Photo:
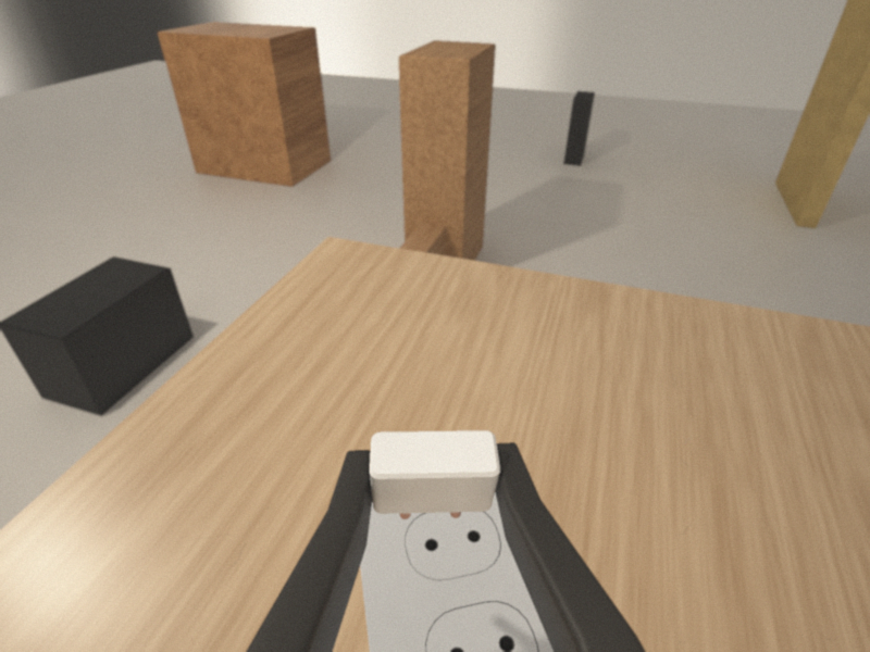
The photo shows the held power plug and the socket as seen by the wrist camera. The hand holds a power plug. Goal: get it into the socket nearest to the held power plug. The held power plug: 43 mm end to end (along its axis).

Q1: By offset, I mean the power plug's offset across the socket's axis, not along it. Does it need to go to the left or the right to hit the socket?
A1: right
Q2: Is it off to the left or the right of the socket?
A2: left
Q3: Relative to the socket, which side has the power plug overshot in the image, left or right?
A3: Left
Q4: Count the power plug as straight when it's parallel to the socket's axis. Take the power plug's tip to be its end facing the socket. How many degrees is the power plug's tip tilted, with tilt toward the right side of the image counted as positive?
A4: -2°
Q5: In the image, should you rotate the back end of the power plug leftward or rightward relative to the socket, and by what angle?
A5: Leftward, 2°
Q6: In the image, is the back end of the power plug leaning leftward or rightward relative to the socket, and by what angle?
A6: Rightward, 2°
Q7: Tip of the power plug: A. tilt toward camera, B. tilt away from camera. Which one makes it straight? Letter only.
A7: A
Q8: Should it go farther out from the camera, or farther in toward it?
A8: Farther out from the camera, 11.7 mm.
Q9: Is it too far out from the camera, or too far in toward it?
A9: Too far in toward the camera, 11.7 mm.
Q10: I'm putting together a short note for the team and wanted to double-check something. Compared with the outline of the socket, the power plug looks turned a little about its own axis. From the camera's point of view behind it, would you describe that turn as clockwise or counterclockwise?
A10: Clockwise
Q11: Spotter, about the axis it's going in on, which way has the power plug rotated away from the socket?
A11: Clockwise
